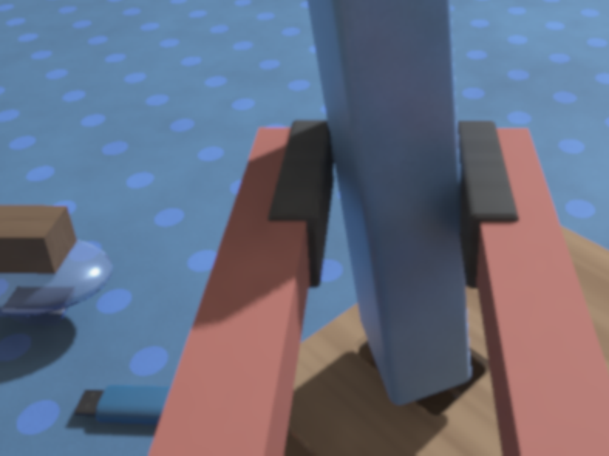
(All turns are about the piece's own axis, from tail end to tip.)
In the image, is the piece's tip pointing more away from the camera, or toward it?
away
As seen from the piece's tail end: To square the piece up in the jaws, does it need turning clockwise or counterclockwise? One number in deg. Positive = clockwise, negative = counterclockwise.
18.6
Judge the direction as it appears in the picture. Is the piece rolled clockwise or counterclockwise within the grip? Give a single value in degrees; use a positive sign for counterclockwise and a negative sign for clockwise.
18.6
